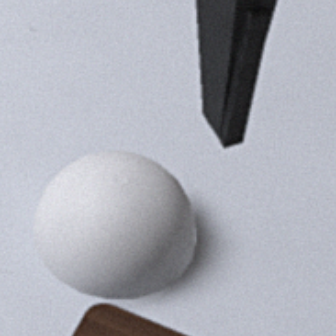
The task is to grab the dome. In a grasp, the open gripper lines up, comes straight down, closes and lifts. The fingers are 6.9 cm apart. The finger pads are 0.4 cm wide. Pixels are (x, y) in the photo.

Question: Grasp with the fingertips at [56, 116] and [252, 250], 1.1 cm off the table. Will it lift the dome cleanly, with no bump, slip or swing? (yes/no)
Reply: no
